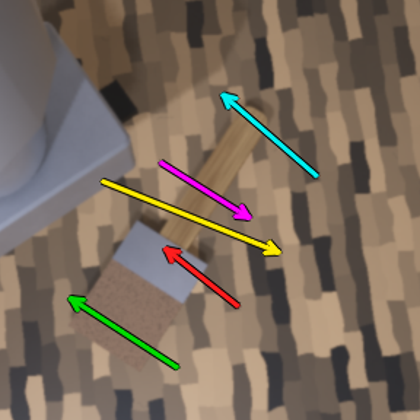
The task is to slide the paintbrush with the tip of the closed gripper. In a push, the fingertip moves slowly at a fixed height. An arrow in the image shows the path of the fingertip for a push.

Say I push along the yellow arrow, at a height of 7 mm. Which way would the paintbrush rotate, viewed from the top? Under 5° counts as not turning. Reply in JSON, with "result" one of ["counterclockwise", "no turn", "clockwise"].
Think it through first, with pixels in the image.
The push goes from [103, 181] to [278, 252].
In the image, it goes mostly right.
The center of mass is at [167, 251].
The push's line passes above the center of mass.
Pushing right, above the center of mass, turns it clockwise.
Answer: {"result": "clockwise"}
